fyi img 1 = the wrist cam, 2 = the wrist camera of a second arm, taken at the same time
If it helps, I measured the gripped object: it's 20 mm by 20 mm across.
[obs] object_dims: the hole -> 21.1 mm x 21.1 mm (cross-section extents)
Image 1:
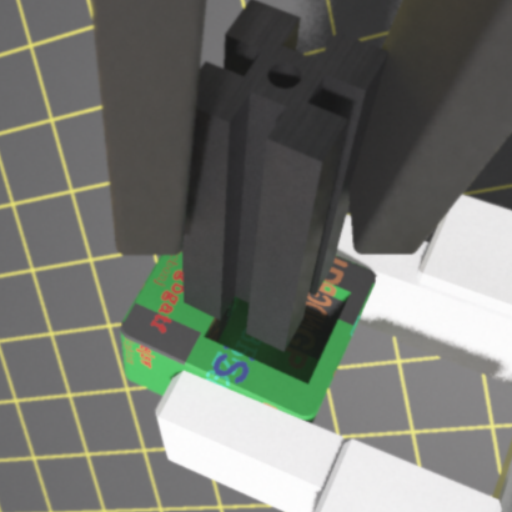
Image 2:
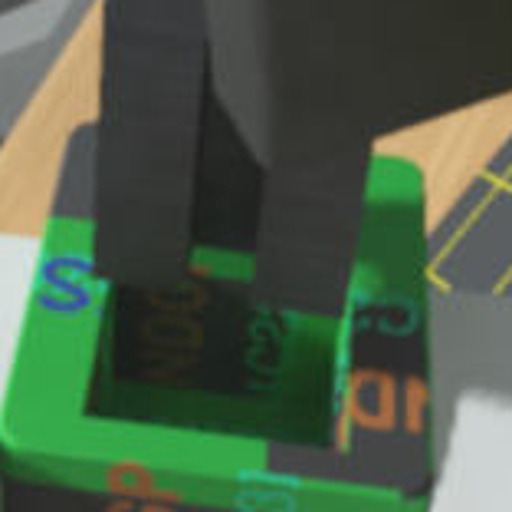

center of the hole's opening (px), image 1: (278, 314)
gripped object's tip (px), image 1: (259, 283)
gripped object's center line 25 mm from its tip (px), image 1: (268, 204)
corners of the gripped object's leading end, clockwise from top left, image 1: (236, 220), (333, 264), (284, 351), (183, 302)
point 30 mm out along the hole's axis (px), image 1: (301, 230)
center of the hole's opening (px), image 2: (224, 333)
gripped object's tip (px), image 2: (233, 216)
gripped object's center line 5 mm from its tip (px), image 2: (238, 169)
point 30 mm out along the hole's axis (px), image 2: (255, 48)
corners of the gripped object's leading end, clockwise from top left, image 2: (136, 125), (361, 159), (344, 320), (90, 278)
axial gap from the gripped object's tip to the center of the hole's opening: 8.8 mm
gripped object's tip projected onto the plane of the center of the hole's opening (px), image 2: (225, 291)
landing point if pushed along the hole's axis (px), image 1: (254, 305)

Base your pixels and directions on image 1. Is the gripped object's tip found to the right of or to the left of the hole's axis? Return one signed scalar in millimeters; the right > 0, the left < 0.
-4.8

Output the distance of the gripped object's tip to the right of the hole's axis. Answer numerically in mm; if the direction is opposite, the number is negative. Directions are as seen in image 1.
-4.8

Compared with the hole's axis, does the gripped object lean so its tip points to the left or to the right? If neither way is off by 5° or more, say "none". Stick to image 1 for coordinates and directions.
none

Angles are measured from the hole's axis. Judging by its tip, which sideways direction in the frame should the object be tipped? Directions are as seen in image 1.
Left

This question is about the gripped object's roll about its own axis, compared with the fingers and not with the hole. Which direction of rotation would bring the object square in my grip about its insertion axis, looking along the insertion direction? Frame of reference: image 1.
Counterclockwise

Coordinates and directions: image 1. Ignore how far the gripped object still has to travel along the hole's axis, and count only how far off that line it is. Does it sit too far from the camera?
Yes.

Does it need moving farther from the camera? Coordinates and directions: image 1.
No.

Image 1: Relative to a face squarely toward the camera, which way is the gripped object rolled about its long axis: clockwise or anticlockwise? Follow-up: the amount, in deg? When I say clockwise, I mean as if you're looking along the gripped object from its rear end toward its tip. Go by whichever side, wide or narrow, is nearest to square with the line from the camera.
21° clockwise

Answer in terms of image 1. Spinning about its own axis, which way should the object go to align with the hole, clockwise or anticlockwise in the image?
It should go anticlockwise.

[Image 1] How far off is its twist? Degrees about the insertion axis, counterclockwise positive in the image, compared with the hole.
-3

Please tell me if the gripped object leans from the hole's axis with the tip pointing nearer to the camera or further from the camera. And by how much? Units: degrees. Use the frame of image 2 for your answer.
3° nearer

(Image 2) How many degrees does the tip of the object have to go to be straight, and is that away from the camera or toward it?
3°, away from the camera
